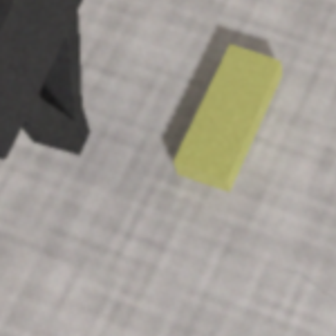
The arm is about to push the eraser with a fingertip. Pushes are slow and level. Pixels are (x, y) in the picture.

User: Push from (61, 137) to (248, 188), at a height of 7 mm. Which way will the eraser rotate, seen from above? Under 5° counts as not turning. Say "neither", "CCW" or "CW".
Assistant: CCW
